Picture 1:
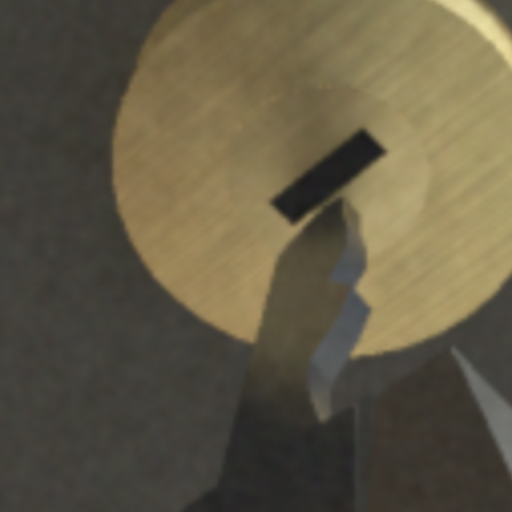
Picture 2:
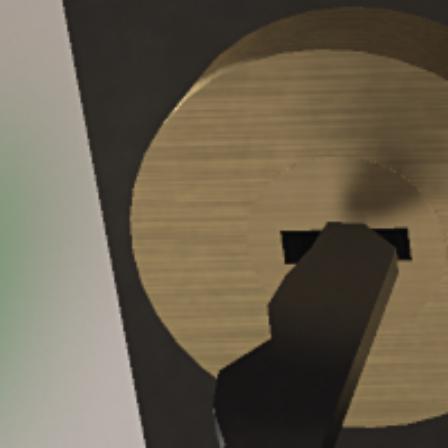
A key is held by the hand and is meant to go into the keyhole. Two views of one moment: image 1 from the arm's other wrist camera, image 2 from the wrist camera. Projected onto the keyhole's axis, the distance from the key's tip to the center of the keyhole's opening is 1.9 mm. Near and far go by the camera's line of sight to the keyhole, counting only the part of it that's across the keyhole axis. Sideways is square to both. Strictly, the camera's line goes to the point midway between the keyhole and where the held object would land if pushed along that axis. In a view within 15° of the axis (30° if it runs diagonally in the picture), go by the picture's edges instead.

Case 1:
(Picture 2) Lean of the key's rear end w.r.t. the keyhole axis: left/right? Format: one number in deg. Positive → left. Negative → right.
-2
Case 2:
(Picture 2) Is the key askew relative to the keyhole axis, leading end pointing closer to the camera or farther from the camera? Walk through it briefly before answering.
If it were straight, the key would be seen about 35° from end-on
It's seen about 38° from end-on
Its rear end leans 38 - 35 = 3° farther from the camera, so its leading end points closer to the camera
Answer: closer
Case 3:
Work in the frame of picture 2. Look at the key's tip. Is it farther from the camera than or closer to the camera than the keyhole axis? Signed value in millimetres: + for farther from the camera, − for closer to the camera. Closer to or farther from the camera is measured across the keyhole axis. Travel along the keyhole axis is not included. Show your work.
Picture 2: leading end at [346, 234], keyhole at [346, 245]
Picture 1: leading end at [337, 214], keyhole at [327, 177]
Let g be the gap along the axis, d the offset away from picture 2's camera, and s the offset to the right in picture 2
s ≈ -0.4 mm
In picture 2 it looks -0.7 mm out along the axis: 0.58 g + 0.81 d = -0.7
In picture 1 it looks 2.6 mm out along the axis: 0.47 g - 0.84 d + 0.26 s = 2.6
Solving: g = 1.8 mm, d = -2.2 mm
Answer: -2.2
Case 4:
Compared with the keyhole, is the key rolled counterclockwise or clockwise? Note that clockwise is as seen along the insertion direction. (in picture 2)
clockwise
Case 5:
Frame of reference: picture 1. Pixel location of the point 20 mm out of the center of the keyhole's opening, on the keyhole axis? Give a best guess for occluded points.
[312, 327]
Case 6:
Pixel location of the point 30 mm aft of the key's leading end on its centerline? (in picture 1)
[288, 454]
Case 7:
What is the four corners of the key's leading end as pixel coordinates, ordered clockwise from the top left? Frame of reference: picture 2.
[326, 222], [363, 222], [365, 247], [329, 246]
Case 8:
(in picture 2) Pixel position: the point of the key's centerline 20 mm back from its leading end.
[261, 430]
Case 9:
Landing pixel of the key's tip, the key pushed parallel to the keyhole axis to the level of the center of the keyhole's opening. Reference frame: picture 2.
[353, 220]
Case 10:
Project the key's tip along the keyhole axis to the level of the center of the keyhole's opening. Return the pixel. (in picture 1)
[339, 202]
